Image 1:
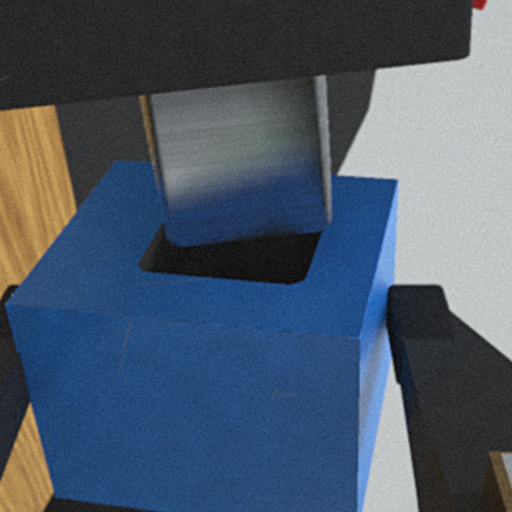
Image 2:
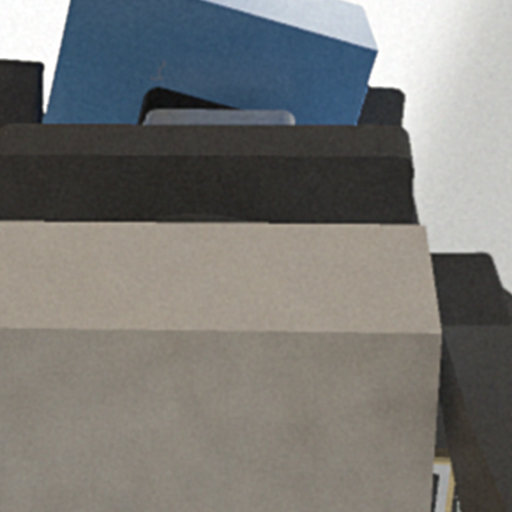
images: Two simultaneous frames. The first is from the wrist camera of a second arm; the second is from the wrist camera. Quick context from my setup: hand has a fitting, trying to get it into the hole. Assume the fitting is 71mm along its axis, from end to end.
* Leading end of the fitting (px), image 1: (247, 208)
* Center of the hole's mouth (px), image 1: (232, 244)
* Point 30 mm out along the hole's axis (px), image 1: (214, 12)
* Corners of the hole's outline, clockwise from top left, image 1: (171, 208), (326, 220), (303, 286), (133, 270)
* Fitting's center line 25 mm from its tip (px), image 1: (224, 17)
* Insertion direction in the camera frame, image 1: [0.03, 0.80, 0.60]
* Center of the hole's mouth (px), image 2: (207, 156)
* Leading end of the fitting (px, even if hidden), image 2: (221, 158)
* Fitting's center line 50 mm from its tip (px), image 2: (182, 328)
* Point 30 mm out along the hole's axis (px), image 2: (195, 228)
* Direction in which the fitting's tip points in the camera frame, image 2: [0.05, -0.48, 0.87]
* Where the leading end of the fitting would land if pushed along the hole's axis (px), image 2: (222, 148)
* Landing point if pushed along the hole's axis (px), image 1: (249, 239)
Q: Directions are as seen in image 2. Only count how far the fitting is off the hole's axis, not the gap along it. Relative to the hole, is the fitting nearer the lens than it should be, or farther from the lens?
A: Nearer
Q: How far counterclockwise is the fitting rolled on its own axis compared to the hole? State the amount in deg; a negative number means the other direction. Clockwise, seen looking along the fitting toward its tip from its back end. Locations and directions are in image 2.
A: 16.7
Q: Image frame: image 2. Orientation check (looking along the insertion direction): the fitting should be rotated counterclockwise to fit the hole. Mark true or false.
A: False
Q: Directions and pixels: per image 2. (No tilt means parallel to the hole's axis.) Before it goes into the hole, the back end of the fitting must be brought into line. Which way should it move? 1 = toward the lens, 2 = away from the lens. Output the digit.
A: 1
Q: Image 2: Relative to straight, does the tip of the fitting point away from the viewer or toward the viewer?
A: toward
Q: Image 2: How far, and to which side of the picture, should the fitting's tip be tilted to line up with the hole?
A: 2.1° to the left
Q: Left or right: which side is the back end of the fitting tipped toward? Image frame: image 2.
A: Left
